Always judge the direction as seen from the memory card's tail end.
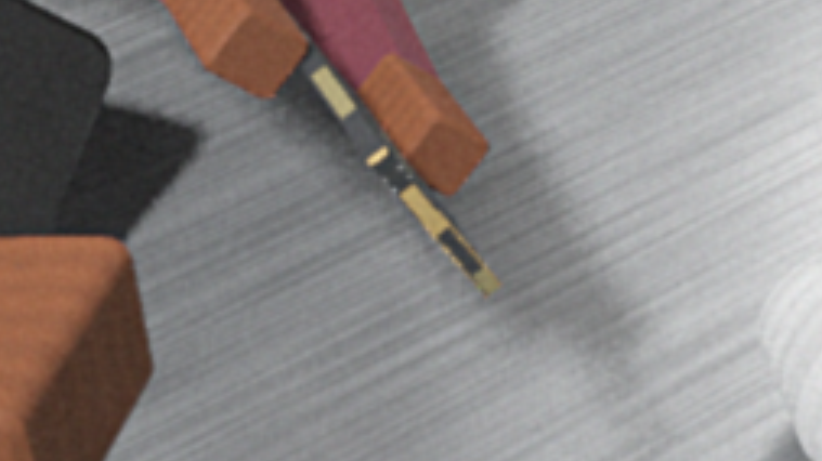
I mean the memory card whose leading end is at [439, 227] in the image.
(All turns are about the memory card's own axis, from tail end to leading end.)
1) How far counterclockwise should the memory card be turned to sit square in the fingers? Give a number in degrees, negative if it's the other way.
-18
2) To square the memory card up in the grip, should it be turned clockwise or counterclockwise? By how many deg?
clockwise, 18 degrees
